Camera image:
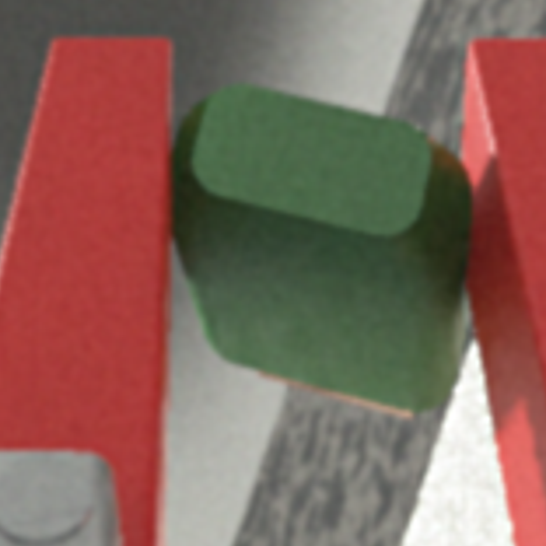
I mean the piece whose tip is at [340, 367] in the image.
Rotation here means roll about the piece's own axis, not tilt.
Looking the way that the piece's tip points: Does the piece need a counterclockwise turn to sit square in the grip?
Yes
